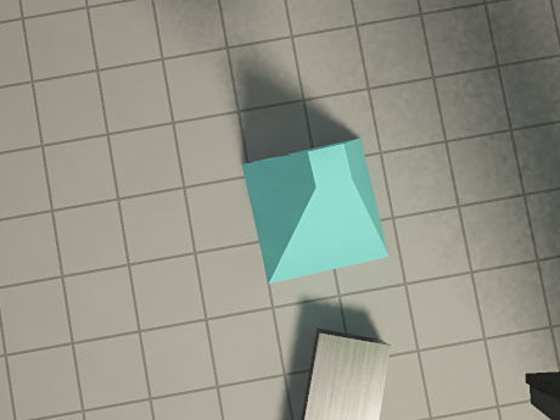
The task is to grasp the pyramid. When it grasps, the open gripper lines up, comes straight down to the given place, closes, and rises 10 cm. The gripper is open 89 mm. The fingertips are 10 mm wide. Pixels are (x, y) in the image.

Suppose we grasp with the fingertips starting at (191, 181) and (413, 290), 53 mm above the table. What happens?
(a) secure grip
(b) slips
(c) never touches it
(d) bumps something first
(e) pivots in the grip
b
